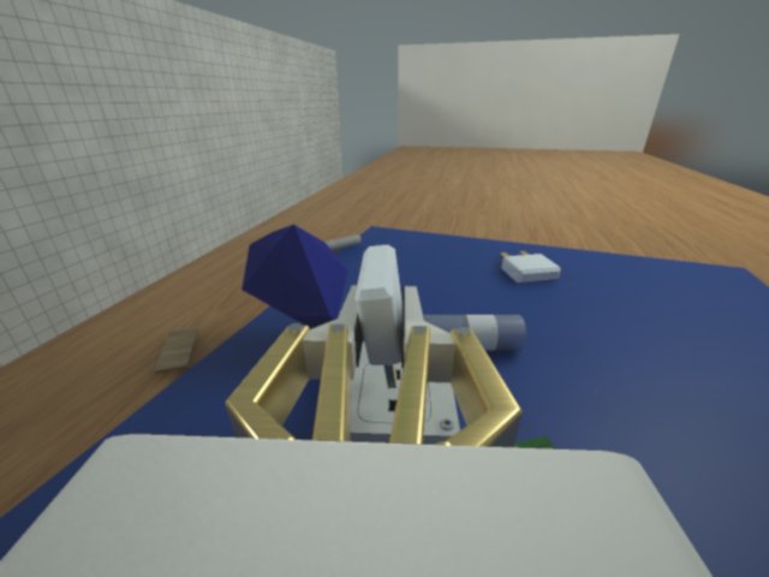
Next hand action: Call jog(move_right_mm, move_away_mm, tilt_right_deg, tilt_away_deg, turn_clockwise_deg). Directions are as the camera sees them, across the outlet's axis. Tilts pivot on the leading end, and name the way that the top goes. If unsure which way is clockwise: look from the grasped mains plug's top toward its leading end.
jog(1.0, 1.2, 7, 4, 0)
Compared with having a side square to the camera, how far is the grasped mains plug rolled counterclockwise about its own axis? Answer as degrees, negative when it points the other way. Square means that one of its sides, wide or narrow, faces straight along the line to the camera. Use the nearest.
-8
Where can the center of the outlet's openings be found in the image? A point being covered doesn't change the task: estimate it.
[394, 389]
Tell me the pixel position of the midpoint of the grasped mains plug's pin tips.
[393, 366]
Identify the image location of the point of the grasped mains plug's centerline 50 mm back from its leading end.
[378, 279]
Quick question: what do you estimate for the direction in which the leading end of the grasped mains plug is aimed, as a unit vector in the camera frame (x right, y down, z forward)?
[0.13, 0.84, 0.52]
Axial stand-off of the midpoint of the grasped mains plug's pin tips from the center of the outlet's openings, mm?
16 mm
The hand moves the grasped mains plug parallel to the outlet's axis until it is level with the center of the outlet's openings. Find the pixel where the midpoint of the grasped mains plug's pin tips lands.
[392, 391]
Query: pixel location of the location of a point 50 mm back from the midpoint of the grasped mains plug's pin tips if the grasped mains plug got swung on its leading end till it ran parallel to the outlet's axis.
[393, 274]
